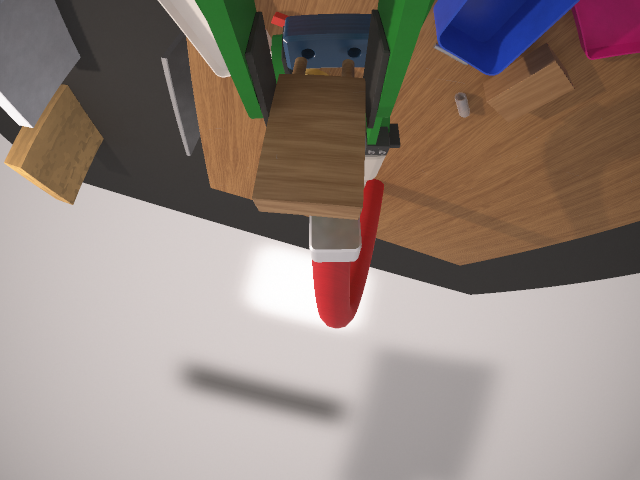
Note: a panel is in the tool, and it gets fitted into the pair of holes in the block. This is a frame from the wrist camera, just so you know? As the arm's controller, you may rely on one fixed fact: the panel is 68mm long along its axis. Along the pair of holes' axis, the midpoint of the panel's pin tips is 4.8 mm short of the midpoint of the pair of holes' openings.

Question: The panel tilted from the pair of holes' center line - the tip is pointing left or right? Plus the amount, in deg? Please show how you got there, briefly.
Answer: Tip at (324, 61)
50 mm back along its center line: (313, 159)
If it were straight, that would be at (328, 159)
The difference has a component of 15.8 px left
At about 3.08 px/mm, that's 15.8 / 3.08 = 5.1 mm
Its tail end leans asin(5.1 / 50) = 6° that way, so its tip points right
So: right, 6°
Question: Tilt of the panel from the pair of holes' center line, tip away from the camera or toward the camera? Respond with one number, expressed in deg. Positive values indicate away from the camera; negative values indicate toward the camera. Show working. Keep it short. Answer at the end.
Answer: If it were straight, the panel would be seen about 39° from end-on
It's seen about 40° from end-on
Its tail end leans 40 - 39 = 1° away from the camera, so its tip points toward the camera
So: -1
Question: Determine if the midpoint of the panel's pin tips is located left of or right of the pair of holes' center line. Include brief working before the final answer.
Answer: Tip at (324, 61), pair of holes at (331, 53)
Gap along the axis ≈ 4.8 mm
Pushed straight in, it lands at (324, 54)
Its miss has a component of 6.8 px left
Scale that way ≈ 2.35 px/mm
Offset = 6.8 / 2.35 = 2.9 mm
So: left
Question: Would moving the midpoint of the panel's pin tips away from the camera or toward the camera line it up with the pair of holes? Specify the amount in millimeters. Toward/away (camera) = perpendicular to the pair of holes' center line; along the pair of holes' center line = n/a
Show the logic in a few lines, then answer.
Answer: Tip at (324, 61), pair of holes at (331, 53)
Gap along the axis ≈ 4.8 mm
Pushed straight in, it lands at (324, 54)
Its miss has a component of 1.1 px away from the camera
Scale that way ≈ 1.74 px/mm
Offset = 1.1 / 1.74 = 0.6 mm
So: toward, 0.6 mm
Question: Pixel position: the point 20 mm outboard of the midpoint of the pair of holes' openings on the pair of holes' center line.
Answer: (333, 83)
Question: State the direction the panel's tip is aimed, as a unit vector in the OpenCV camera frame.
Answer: [0.11, -0.96, 0.26]
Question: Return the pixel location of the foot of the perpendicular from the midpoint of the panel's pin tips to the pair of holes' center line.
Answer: (331, 59)
